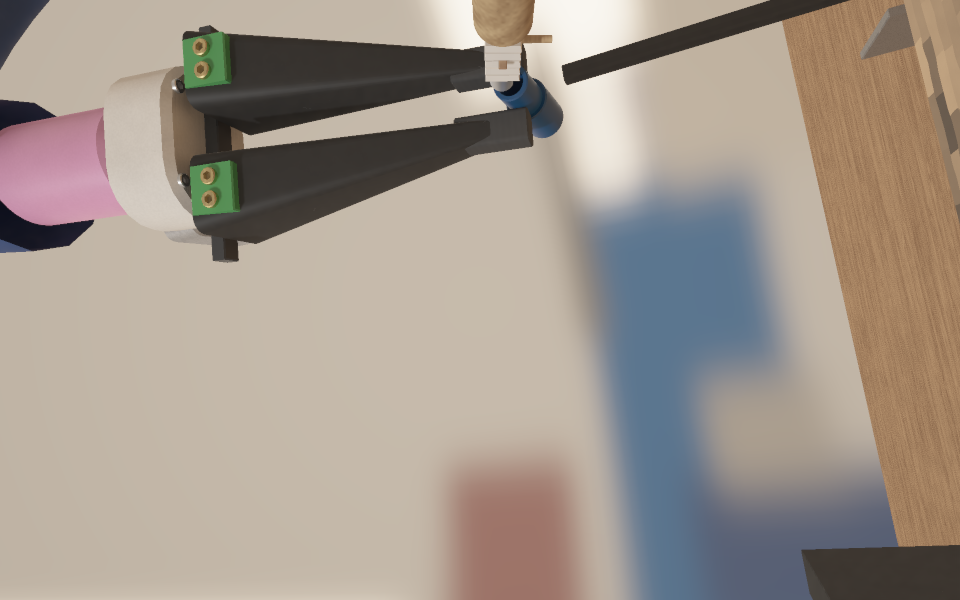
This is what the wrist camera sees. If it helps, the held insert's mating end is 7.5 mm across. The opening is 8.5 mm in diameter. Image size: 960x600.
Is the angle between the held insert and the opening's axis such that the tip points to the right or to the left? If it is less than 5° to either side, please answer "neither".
Left

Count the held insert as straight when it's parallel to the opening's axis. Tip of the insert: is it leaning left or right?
Left.

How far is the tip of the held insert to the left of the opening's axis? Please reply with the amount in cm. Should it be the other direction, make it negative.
0.20

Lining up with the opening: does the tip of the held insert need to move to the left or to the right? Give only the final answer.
Right

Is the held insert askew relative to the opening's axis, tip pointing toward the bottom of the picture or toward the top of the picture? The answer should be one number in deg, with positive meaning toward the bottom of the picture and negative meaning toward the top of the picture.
7.0

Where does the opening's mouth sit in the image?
(510, 82)

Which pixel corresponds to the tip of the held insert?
(501, 80)

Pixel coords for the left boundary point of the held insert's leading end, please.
(489, 80)

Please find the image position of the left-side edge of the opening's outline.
(497, 84)

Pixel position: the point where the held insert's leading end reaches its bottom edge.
(501, 91)

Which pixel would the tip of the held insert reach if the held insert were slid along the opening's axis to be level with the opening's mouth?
(504, 83)
